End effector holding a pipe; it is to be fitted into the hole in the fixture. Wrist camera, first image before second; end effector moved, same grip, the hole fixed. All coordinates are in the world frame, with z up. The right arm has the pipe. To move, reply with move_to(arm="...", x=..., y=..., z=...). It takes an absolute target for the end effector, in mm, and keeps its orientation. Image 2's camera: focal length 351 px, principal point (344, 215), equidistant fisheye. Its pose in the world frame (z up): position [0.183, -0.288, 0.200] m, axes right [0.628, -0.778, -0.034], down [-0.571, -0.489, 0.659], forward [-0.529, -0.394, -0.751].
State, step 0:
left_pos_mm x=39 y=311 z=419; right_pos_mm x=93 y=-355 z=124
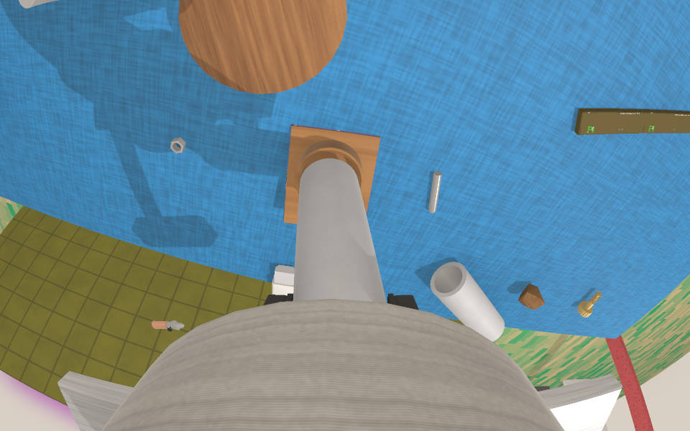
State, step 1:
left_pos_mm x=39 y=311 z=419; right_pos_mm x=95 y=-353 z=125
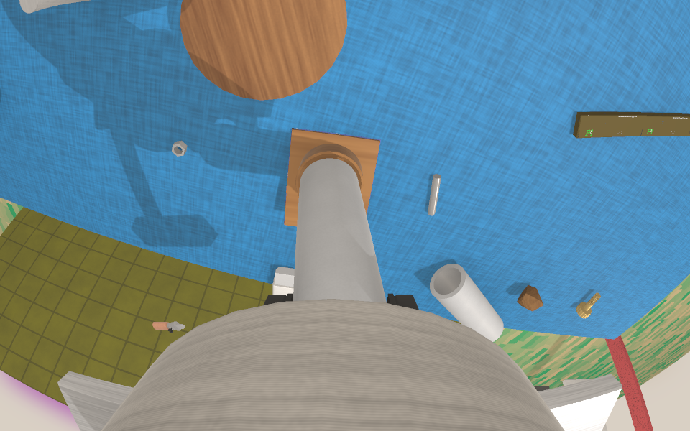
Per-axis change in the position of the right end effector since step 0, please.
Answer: x=2 y=2 z=1
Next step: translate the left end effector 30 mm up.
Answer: move_to(arm="left", x=39, y=311, z=449)
